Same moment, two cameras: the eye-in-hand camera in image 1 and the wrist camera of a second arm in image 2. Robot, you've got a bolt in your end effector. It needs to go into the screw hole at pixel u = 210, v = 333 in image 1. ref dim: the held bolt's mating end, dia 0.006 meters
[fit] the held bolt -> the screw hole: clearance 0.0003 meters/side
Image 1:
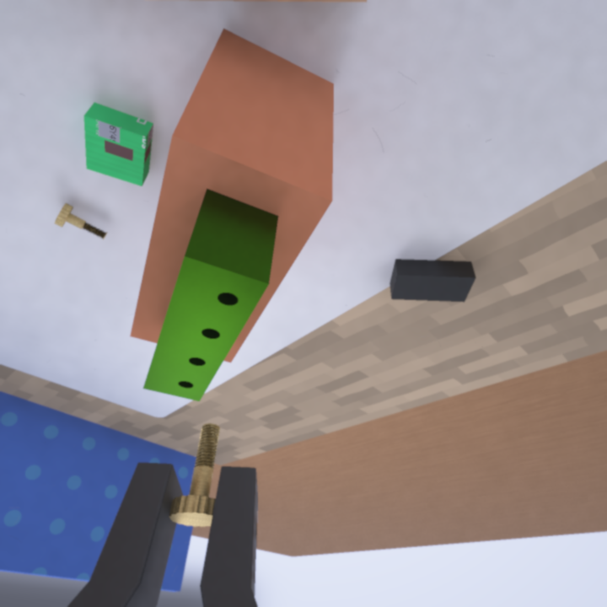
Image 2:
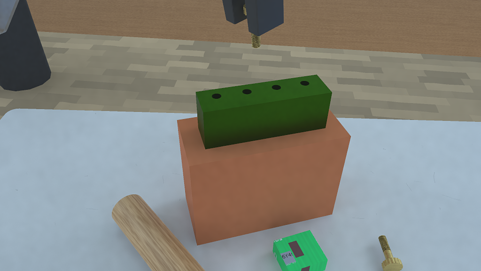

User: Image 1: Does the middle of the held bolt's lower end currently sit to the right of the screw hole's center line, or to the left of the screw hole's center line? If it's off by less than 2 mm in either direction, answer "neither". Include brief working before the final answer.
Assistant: Tip at x=211, y=427, screw hole at x=210, y=333
Gap along the axis ≈ 29.2 mm
Pushed straight in, it lands at x=226, y=350
Its miss has a component of 18.7 px to the right
Scale that way ≈ 2.83 px/mm
Offset = 18.7 / 2.83 = 6.6 mm
Final answer: right
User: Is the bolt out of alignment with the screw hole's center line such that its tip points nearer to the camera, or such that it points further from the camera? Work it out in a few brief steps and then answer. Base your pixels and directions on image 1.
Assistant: If it were straight, the bolt would be seen about 69° from end-on
It's seen about 66° from end-on
Its tail end leans 69 - 66 = 3° nearer to the camera, so its tip points further from the camera
Final answer: further
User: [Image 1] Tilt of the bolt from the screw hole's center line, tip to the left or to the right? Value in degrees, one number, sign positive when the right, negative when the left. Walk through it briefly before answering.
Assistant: Tip at x=211, y=427
20 mm back along its center line: x=199, y=491
If it were straight, that would be at x=198, y=492
The difference has a component of 1.4 px to the right
At about 3.46 px/mm, that's 1.4 / 3.46 = 0.4 mm
Its tail end leans asin(0.4 / 20) = 1° that way, so its tip points to the left
Final answer: -1
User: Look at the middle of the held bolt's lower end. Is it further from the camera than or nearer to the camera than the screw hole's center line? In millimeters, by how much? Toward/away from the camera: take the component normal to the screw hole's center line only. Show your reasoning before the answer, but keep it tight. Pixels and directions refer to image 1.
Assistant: Image 1: tip at x=211, y=427, screw hole at x=210, y=333
Image 2: tip at x=256, y=46, screw hole at x=246, y=91
Let g be the gap along the axis, d the offset away from image 1's camera, and s the offset to the right in image 1
s ≈ 6.6 mm
In image 1 it looks 29.4 mm out along the axis: 0.84 g + 0.54 d - 0.01 s = 29.4
In image 2 it looks 5.4 mm across the axis (right is positive): 0.9 d - 0.44 s = 5.4
Solving: g = 29.1 mm, d = 9.2 mm
Final answer: 9.2 mm further
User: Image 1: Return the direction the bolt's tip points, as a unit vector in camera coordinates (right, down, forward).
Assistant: [0.02, -0.74, 0.67]
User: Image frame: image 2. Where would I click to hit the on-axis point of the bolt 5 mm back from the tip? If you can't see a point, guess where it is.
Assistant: x=255, y=39
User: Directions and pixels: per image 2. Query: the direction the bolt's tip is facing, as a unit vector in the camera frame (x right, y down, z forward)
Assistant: [0.05, 0.77, 0.63]
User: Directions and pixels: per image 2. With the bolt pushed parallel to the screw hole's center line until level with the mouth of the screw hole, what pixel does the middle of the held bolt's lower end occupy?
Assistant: x=254, y=84
